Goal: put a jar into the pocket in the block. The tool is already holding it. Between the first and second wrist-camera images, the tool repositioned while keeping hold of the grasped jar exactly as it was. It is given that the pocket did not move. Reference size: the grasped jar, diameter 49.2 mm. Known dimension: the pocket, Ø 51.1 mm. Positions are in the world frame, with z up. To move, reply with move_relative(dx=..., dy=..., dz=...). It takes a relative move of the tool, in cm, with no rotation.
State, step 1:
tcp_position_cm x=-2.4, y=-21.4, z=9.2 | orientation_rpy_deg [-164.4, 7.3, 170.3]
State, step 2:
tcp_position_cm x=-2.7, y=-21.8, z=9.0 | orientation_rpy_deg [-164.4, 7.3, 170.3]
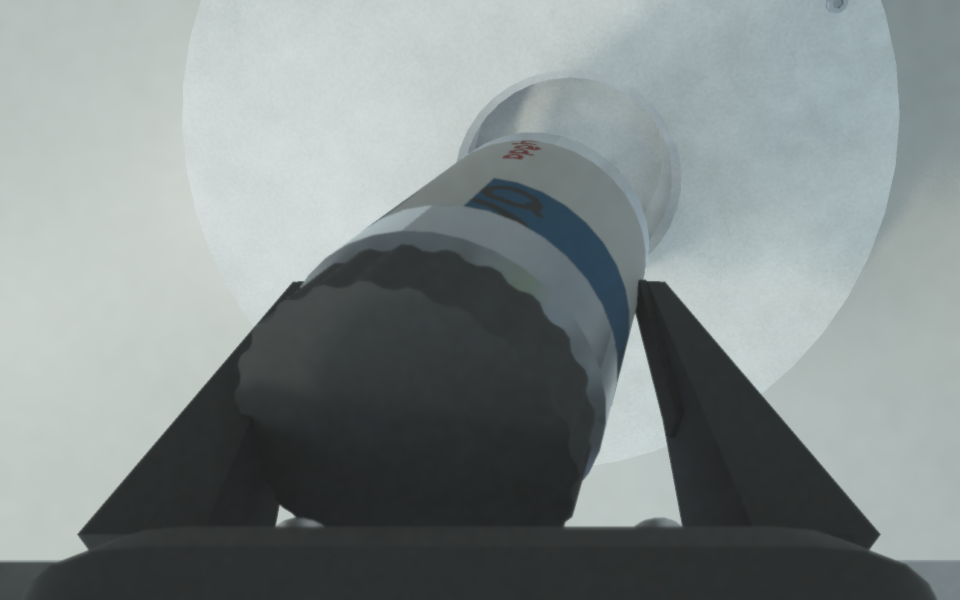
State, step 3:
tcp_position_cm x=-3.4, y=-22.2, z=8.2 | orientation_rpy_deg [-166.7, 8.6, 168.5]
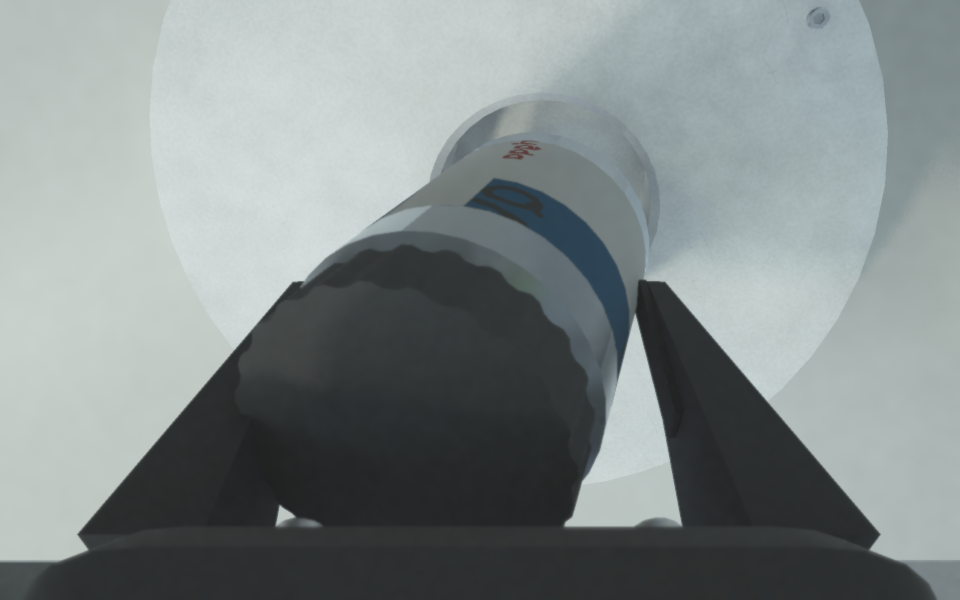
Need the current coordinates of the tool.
x=-3.4, y=-22.2, z=8.2
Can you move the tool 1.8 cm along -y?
move_relative(dx=0.0, dy=-1.8, dz=0.0)
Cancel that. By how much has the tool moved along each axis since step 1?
x=-1.0, y=-0.8, z=-1.0
